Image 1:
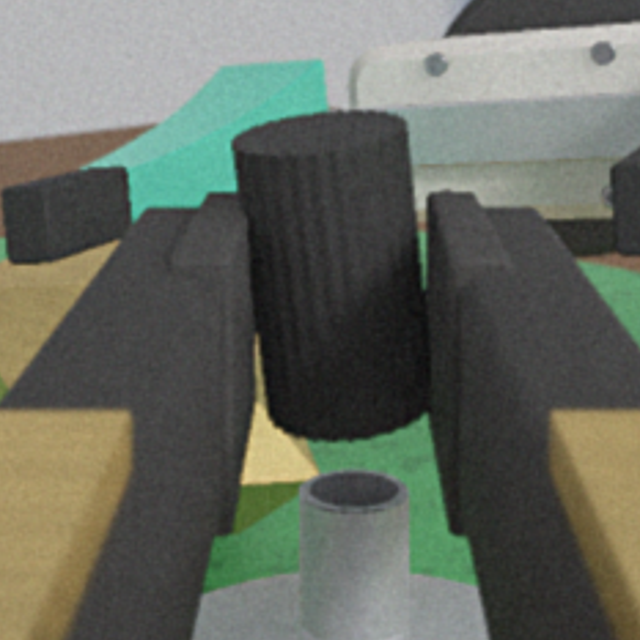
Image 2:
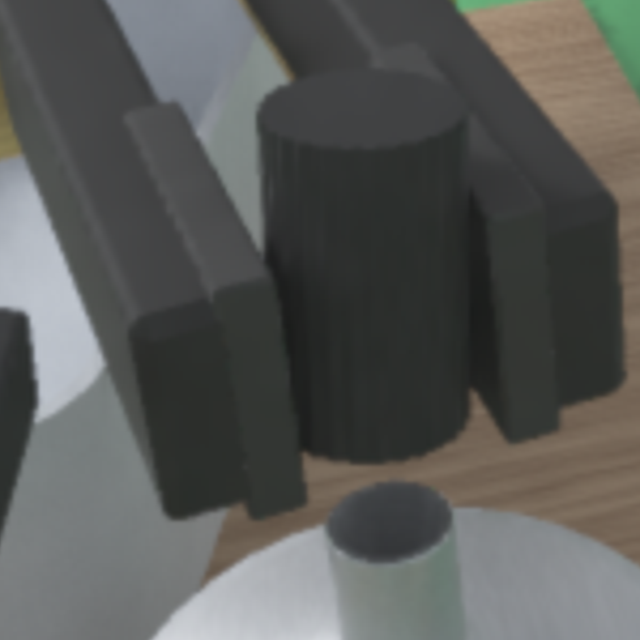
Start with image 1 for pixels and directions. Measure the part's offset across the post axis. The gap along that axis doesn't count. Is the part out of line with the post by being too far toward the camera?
Yes

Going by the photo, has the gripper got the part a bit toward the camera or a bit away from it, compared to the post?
A bit toward the camera, 3 mm.

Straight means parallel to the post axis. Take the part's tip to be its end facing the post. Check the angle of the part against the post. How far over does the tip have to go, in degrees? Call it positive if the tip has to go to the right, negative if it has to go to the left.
-6°

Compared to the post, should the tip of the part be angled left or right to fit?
Left.

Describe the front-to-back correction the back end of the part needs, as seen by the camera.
Leaning away from the camera

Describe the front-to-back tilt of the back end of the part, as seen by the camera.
Leaning toward the camera
